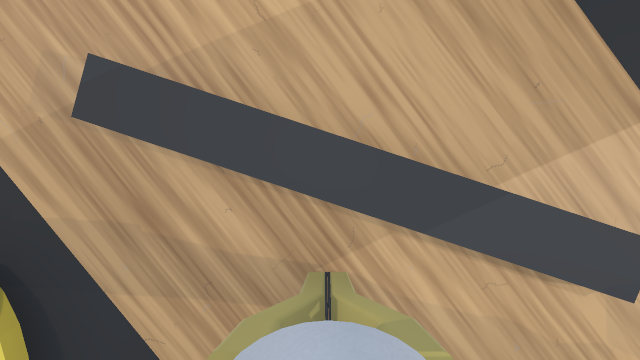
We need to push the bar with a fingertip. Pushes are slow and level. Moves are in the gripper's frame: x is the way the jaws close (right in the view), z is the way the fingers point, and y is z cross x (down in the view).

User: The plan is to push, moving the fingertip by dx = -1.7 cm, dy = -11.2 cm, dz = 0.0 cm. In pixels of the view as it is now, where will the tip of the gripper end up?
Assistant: (287, 56)

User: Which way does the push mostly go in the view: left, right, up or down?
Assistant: up

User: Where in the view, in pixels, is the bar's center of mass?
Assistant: (359, 177)

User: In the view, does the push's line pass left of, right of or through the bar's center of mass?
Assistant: Left of it

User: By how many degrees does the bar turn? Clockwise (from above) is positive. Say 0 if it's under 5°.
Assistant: 25

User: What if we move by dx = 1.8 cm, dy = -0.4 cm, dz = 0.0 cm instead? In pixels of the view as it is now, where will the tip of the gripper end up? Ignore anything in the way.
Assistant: (364, 286)
